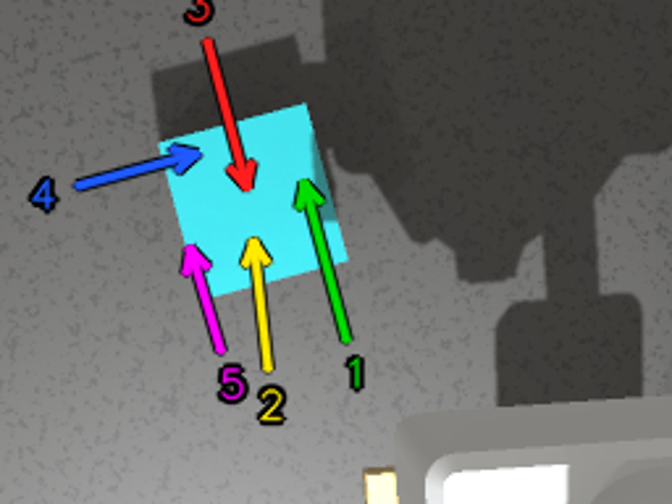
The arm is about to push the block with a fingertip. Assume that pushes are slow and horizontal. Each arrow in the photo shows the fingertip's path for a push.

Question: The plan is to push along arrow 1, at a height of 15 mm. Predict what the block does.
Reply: It slides, and turns counterclockwise by about 25° (seen from above).
